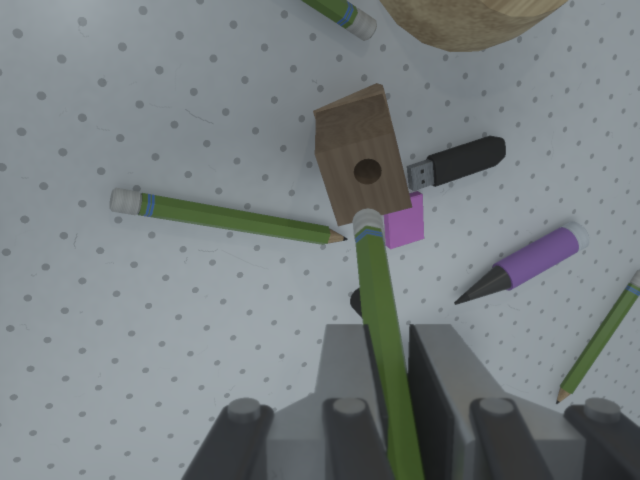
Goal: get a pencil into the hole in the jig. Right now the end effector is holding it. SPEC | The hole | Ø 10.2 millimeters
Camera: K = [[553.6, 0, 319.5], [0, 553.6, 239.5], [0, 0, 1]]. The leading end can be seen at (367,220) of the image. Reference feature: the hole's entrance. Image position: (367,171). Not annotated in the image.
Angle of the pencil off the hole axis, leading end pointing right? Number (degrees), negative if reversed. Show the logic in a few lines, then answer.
Leading end at (367,220)
50 mm back along its center line: (381,324)
If it were straight, that would be at (381,320)
The difference has a component of 0.8 px left
At about 4.12 px/mm, that's 0.8 / 4.12 = 0.2 mm
Its rear end leans asin(0.2 / 50) = 0° that way
So: 0

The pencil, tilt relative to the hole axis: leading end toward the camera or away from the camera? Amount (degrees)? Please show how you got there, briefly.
Leading end at (367,220)
50 mm back along its center line: (381,324)
If it were straight, that would be at (381,320)
The difference has a component of 4.3 px away from the camera
At about 3.18 px/mm, that's 4.3 / 3.18 = 1.4 mm
Its rear end leans asin(1.4 / 50) = 2° that way, so its leading end points toward the camera
So: Toward, 2 degrees

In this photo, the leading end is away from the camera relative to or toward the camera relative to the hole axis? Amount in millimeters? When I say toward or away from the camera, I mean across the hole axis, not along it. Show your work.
Leading end at (367,220), hole at (367,171)
Gap along the axis ≈ 29.9 mm
Pushed straight in, it lands at (361,180)
Its miss has a component of 7.3 px away from the camera
Scale that way ≈ 2.5 px/mm
Offset = 7.3 / 2.5 = 2.9 mm
So: Away, 2.9 mm
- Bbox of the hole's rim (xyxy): [353, 158, 381, 184]
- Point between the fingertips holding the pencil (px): (387,372)
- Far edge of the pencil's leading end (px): (368,229)
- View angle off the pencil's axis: 31 degrees
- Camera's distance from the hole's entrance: 20.3 cm
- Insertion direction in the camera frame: [0.00, -0.52, 0.85]
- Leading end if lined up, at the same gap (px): (374,210)
